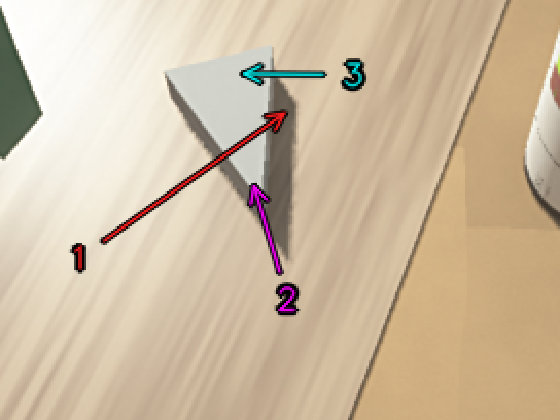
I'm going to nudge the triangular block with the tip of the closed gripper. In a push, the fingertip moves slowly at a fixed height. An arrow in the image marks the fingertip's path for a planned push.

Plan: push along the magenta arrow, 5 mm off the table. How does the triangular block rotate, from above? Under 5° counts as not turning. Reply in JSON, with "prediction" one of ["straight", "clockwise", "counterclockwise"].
{"prediction": "straight"}
